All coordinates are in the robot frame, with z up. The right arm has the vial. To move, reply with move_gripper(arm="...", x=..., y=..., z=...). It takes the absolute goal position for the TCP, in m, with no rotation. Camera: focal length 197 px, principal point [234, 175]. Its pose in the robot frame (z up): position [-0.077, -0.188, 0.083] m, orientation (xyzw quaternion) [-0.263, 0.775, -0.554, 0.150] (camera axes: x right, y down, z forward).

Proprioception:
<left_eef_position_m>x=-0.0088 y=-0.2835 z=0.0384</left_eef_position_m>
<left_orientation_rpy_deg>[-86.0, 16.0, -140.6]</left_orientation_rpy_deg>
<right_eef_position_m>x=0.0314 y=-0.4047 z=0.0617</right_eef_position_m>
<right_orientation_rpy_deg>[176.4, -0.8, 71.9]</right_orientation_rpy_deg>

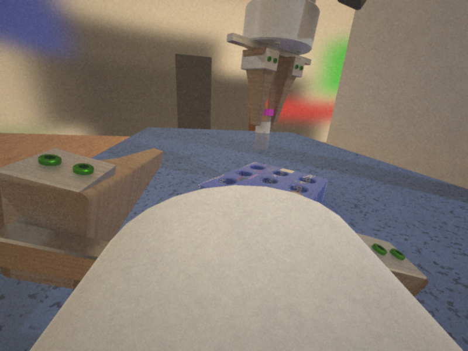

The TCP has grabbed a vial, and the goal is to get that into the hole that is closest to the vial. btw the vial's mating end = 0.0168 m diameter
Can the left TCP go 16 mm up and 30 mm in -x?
move_gripper(arm="left", x=-0.0388, y=-0.2835, z=0.0544)

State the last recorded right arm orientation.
[176.4, -0.8, 71.9]
